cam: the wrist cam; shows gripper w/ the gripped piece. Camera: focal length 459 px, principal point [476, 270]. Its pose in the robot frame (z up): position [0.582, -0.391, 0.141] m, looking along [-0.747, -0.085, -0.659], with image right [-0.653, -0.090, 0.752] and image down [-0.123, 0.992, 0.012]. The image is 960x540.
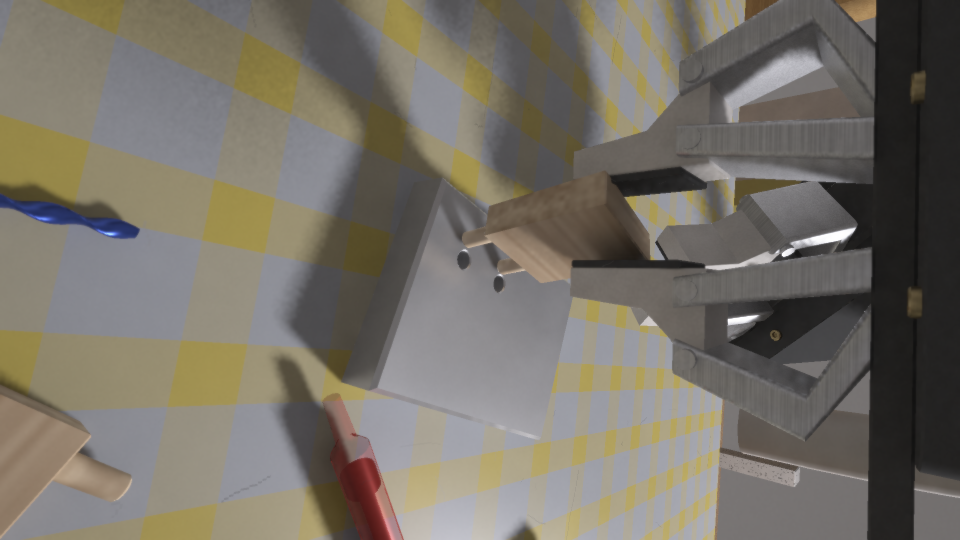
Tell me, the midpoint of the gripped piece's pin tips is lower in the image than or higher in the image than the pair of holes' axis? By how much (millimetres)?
higher, 5.9 mm
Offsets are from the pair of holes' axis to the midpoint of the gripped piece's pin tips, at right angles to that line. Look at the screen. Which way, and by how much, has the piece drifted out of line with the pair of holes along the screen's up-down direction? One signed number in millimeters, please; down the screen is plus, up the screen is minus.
-5.9 mm
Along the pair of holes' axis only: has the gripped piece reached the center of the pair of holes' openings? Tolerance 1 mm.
yes
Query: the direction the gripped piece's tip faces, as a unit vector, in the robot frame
[0.06, 0.19, -0.98]
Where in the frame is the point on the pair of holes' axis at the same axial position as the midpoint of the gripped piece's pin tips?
[484, 272]
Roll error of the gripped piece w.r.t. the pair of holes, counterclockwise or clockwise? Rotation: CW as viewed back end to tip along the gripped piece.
clockwise
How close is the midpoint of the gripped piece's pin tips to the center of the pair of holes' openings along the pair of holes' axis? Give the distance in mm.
0.6 mm
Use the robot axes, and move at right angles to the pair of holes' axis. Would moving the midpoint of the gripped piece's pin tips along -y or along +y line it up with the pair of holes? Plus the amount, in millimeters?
+y, 5.9 mm
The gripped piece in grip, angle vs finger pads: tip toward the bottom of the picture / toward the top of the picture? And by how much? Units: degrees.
down, 10 deg
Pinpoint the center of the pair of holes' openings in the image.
[482, 272]
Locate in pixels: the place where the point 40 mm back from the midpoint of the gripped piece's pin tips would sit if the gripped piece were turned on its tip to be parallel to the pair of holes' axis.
[595, 253]
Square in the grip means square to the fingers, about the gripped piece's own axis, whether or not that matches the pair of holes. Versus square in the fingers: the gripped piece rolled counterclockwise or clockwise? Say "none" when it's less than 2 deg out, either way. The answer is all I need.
clockwise
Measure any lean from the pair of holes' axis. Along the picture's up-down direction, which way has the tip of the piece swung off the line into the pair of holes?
Downward
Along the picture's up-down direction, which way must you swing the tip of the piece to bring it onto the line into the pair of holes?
Upward
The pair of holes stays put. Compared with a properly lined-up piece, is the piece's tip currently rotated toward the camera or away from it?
The tip is rotated 5° toward the camera.
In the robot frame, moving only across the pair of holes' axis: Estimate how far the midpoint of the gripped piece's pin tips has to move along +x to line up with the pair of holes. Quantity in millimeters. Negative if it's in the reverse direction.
-0.9
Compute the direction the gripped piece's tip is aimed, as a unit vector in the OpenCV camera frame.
[-0.79, 0.17, 0.58]
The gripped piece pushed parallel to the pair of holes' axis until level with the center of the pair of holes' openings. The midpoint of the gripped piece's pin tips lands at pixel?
[482, 254]
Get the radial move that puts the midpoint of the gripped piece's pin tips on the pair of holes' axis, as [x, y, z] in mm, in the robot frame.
[-0.9, 5.9, 0.0]
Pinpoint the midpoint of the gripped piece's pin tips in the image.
[483, 254]
